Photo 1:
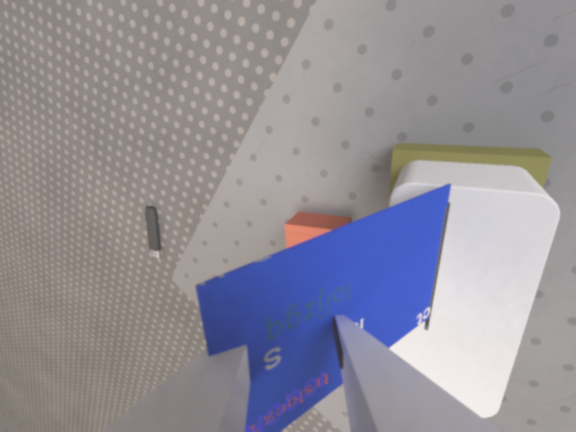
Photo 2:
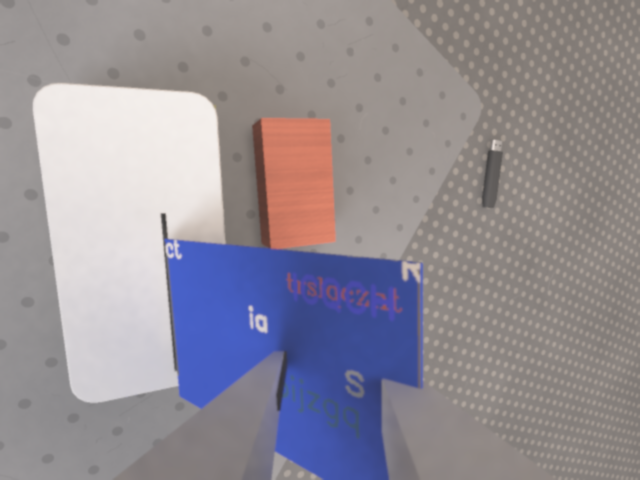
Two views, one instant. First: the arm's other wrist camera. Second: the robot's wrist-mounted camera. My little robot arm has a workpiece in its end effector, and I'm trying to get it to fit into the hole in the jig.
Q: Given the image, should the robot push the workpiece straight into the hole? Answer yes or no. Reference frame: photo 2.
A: No. Tilt the workpiece's tail end 29.7° left and 4.1° farther from the camera, pivoting on its tip. Shift the workpiece 1 mm left and 8 mm closer to the camera. Then guide it straight in.
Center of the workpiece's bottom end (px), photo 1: (438, 256)
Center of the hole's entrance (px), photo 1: (435, 271)
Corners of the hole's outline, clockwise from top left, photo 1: (444, 203), (450, 204), (428, 329), (423, 328)
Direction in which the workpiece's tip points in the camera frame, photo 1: [0.80, -0.27, 0.54]
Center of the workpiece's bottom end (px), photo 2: (173, 319)
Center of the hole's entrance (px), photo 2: (170, 294)
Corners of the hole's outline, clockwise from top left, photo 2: (160, 215), (166, 214), (179, 368), (174, 369)
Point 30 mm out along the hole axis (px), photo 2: (169, 325)
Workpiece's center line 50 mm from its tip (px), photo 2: (282, 357)
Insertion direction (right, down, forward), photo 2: [-0.38, -0.13, 0.92]
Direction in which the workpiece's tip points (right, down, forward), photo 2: [-0.79, -0.05, 0.61]
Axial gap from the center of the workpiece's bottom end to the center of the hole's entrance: 3 mm
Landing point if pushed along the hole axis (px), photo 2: (173, 316)
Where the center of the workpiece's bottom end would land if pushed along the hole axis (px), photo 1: (438, 253)

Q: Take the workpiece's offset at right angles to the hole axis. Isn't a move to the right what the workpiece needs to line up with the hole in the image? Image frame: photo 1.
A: No

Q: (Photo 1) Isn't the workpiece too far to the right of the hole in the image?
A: Yes
